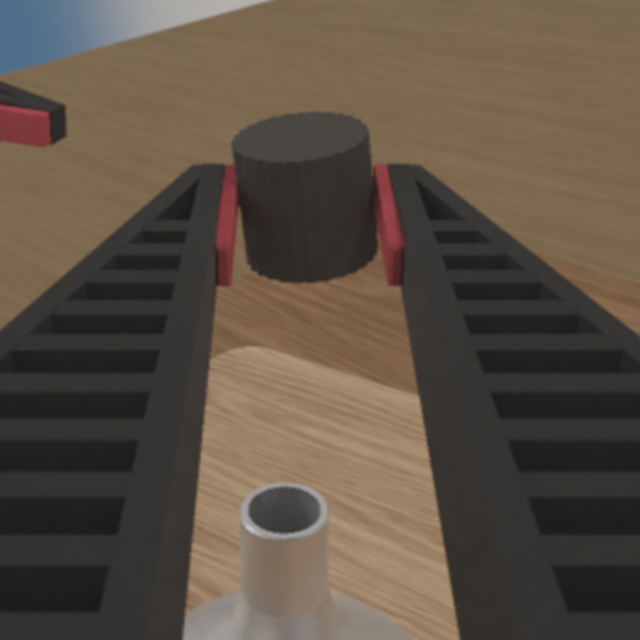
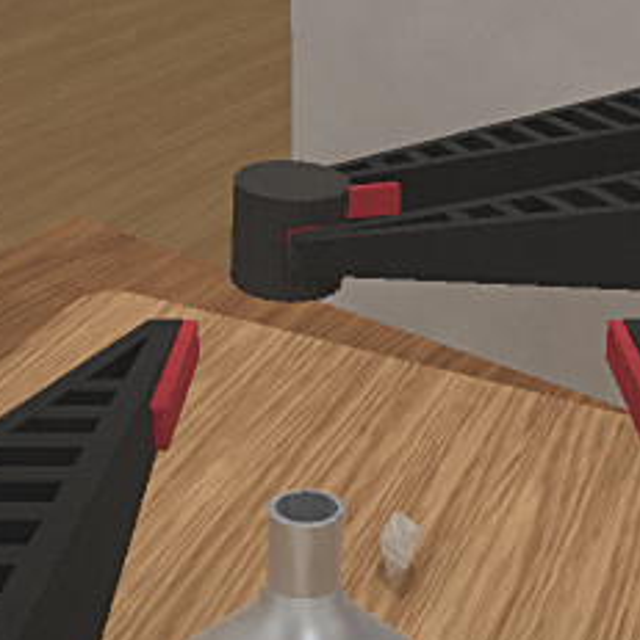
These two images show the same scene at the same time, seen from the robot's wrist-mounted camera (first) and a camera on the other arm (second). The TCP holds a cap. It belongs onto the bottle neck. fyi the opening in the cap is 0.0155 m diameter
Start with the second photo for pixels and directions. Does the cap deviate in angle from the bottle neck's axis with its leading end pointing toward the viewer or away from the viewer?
Away

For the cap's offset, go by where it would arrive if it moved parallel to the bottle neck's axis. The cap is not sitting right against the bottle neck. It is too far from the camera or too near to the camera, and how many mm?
Too far from the camera, by 2.8 mm.
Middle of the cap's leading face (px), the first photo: (312, 252)
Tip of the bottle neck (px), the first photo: (284, 509)
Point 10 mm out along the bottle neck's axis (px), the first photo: (284, 457)
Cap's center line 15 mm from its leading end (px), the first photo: (302, 158)
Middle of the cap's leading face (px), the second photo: (286, 278)
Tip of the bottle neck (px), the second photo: (306, 506)
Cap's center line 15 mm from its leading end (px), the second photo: (291, 199)
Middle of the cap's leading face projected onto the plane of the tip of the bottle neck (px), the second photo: (281, 499)
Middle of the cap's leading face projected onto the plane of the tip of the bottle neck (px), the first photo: (310, 495)
